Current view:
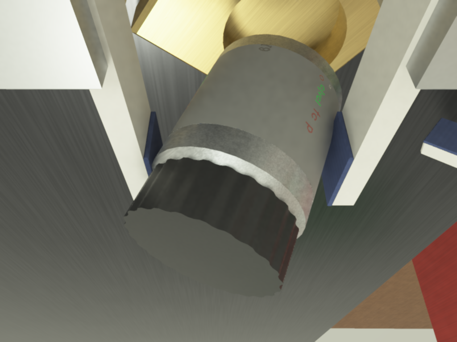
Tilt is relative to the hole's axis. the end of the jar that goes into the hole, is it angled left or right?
right
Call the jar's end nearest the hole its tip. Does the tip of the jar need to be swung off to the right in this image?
No.
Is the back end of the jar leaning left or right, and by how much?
Left, 21.0°
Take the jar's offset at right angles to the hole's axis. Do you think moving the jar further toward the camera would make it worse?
Yes
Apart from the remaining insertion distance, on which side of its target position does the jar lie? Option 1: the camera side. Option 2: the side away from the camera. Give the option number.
1
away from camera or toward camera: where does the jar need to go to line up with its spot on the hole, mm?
away from camera, 3.8 mm
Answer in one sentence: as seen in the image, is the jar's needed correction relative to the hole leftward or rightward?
Its needed correction is rightward.
